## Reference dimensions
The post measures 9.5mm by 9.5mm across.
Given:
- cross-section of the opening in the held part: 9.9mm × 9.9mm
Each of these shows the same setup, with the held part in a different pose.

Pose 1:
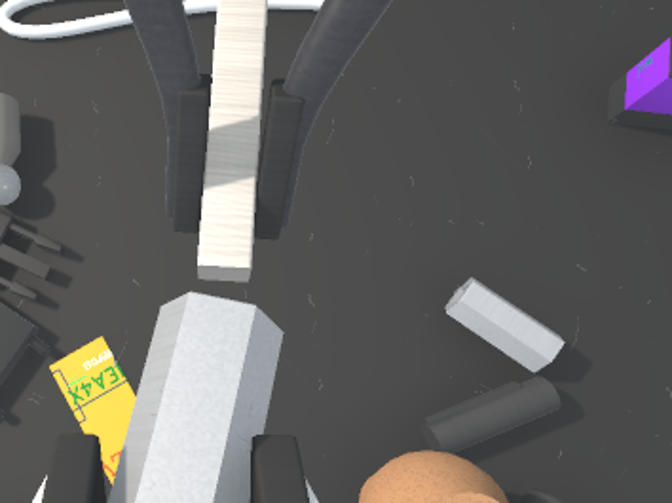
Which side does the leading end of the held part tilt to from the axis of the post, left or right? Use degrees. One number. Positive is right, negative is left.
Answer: 8.8

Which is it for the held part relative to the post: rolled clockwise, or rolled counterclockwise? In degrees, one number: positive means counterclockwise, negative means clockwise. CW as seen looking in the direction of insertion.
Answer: -29.0

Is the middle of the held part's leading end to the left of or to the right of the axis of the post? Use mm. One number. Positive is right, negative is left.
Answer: 0.2
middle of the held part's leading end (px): [221, 317]
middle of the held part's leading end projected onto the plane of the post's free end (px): [225, 263]

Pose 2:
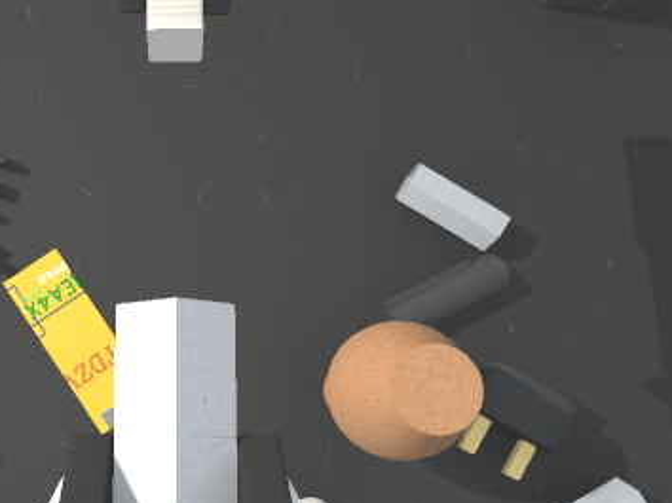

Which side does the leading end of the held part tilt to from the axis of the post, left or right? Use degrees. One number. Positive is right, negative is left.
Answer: 0.0

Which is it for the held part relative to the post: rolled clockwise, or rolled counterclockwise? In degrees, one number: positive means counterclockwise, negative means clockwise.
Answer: 0.0

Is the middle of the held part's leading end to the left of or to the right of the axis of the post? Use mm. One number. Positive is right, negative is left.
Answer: 0.0
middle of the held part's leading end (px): [175, 309]
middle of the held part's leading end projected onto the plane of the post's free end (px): [175, 45]

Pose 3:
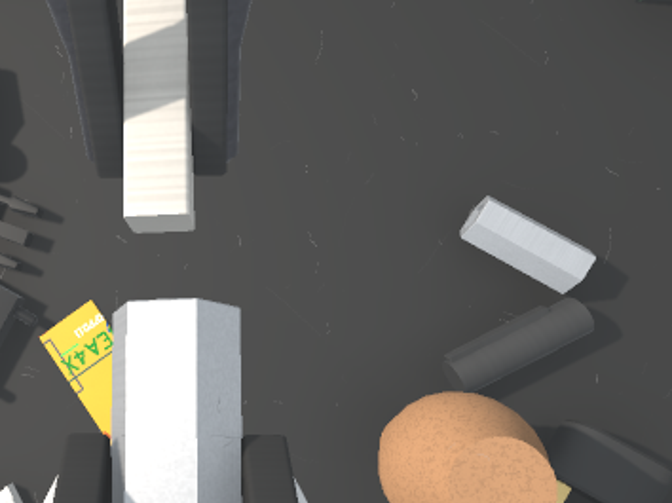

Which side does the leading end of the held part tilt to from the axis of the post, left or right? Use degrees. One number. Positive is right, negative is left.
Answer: 0.5

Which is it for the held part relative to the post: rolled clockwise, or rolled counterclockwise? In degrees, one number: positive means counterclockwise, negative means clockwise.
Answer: -23.6

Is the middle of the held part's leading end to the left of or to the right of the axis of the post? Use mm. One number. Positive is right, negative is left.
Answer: 2.2
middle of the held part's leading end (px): [174, 309]
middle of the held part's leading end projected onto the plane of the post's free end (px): [174, 239]

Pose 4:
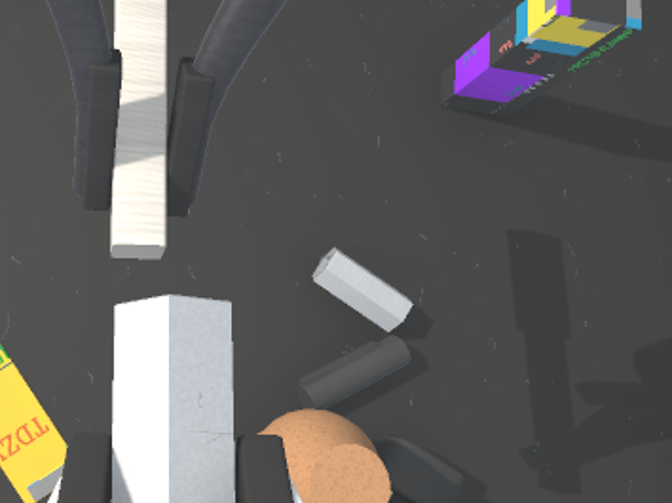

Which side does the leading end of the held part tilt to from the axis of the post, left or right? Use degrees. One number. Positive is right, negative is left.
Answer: 0.1

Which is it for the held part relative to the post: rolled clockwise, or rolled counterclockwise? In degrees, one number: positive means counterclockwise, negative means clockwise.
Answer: 13.6

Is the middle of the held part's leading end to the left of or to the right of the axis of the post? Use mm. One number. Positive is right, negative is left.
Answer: 6.6
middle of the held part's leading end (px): [175, 310]
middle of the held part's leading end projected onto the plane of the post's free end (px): [175, 236]

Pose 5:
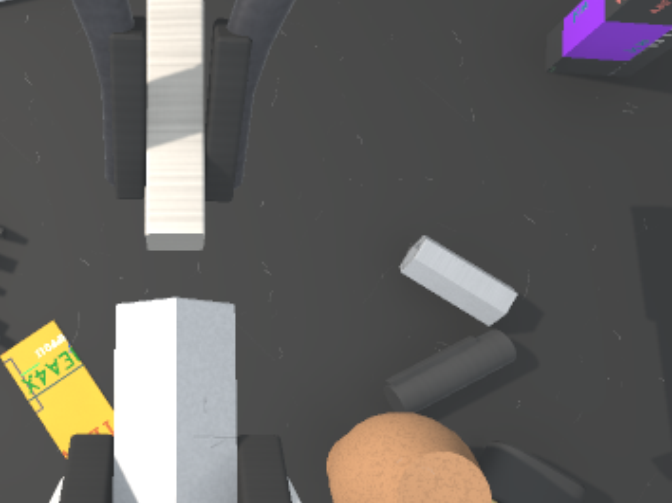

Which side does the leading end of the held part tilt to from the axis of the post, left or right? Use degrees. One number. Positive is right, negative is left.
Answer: 0.0

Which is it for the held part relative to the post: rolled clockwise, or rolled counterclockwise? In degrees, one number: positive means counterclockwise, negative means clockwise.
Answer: 0.0

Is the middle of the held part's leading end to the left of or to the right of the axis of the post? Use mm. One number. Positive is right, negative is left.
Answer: 0.0
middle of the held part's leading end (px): [175, 309]
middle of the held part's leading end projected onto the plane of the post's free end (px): [175, 242]
